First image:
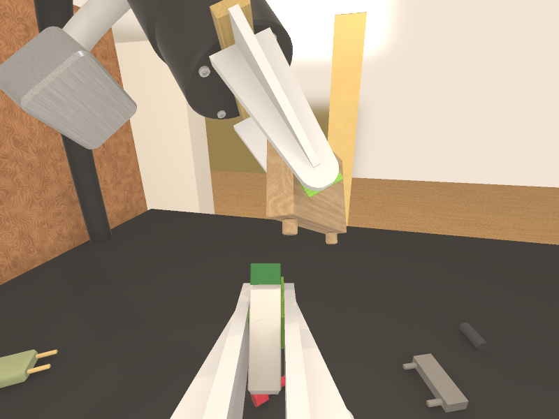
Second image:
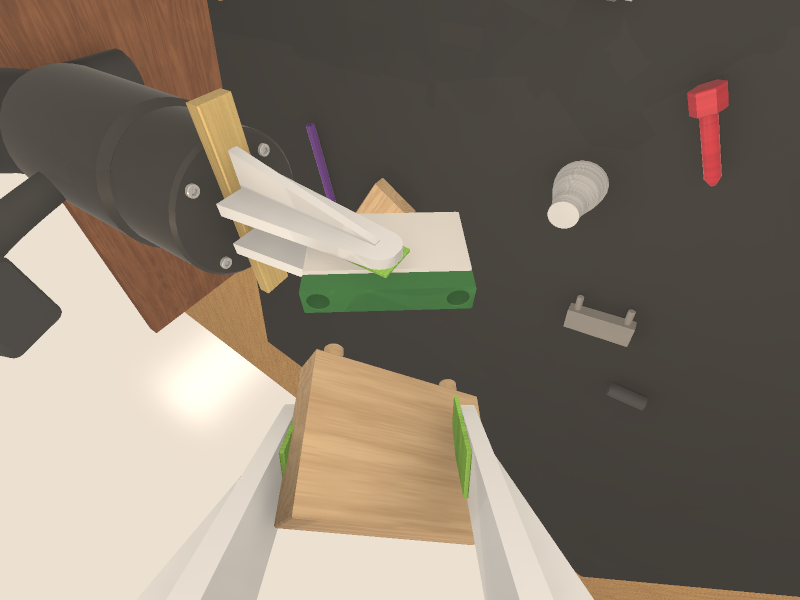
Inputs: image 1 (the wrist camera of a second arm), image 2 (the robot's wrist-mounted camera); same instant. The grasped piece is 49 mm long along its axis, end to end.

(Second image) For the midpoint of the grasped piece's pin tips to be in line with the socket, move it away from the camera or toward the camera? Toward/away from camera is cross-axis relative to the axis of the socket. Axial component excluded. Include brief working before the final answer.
The second image: leading end at (394, 366), socket at (388, 300)
The first image: leading end at (313, 239), socket at (269, 266)
Let g be the gap along the axis, d the offset away from the second image's camera, and s the offset to the right in the second image
s ≈ 1.3 mm
In the second image it looks 22.6 mm out along the axis: 0.76 g + 0.65 d = 22.6
In the first image it looks 20.7 mm across the axis (right is positive): 1.0 d + 0.04 s = 20.7
Solving: g = 12.1 mm, d = 20.6 mm
=> toward
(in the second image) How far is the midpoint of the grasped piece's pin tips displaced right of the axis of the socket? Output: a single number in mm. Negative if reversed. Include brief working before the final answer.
Leading end at (394, 366), socket at (388, 300)
Gap along the axis ≈ 11.9 mm
Pushed straight in, it lands at (393, 337)
Its miss has a component of 3.9 px right
Scale that way ≈ 2.93 px/mm
Offset = 3.9 / 2.93 = 1.3 mm
=> 1.3
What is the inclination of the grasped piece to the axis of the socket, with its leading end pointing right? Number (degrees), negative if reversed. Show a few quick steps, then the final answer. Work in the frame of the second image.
Leading end at (394, 366)
30 mm back along its center line: (395, 456)
If it were straight, that would be at (397, 456)
The difference has a component of 2.1 px left
At about 3.46 px/mm, that's 2.1 / 3.46 = 0.6 mm
Its back end leans asin(0.6 / 30) = 1° that way, so its leading end points right
=> 1
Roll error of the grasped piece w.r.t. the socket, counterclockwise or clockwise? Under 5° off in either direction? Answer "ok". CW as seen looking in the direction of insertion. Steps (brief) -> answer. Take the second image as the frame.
Across its leading end, its midline runs from (325, 345) to (453, 384)
Matched to the socket, that would run from (320, 367) to (468, 365)
So it's rolled about 32° clockwise
=> clockwise
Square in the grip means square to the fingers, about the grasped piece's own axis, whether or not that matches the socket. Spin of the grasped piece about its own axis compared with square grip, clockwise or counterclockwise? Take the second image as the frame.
clockwise
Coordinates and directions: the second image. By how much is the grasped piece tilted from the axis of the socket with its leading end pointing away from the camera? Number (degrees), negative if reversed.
0
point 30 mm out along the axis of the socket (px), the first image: (269, 201)
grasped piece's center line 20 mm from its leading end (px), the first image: (312, 198)
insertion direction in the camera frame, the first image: [0.00, 0.97, -0.24]
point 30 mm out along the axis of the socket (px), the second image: (390, 384)
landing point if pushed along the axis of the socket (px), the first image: (314, 266)
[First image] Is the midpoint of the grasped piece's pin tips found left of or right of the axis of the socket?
right
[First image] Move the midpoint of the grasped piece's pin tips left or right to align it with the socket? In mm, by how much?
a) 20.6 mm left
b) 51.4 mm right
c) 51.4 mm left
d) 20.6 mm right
a
